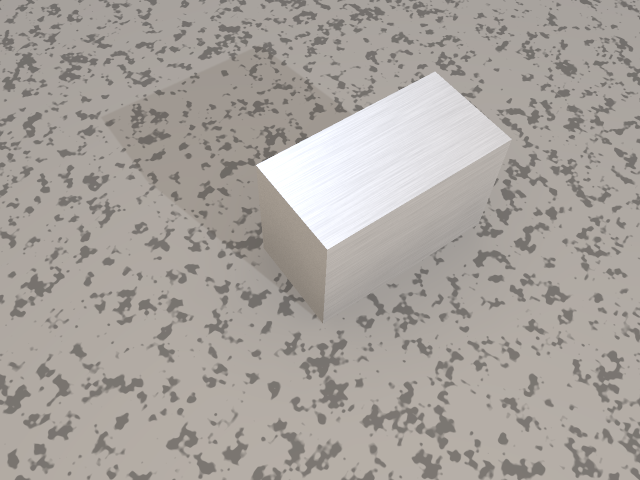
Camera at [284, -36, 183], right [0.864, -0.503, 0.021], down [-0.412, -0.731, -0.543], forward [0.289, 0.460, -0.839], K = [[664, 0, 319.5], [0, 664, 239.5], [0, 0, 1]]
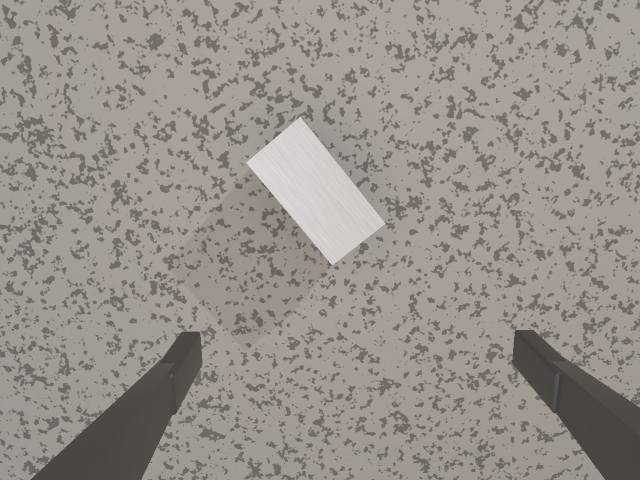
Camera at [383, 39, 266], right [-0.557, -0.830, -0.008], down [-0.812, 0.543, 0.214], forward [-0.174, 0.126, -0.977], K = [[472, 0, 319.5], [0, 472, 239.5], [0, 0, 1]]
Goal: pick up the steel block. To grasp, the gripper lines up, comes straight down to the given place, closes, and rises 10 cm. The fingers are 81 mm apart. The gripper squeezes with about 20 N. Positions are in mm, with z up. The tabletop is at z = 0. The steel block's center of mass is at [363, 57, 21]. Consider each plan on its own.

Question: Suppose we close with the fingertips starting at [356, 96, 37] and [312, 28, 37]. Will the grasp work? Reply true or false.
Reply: false

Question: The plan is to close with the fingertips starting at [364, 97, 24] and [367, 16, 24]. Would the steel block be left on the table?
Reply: No.

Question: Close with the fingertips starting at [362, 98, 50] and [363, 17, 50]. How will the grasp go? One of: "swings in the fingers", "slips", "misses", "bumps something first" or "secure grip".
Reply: misses

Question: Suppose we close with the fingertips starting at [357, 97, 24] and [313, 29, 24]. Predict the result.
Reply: It slips out as the fingers close.

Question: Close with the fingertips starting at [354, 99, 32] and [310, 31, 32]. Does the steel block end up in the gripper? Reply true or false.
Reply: false
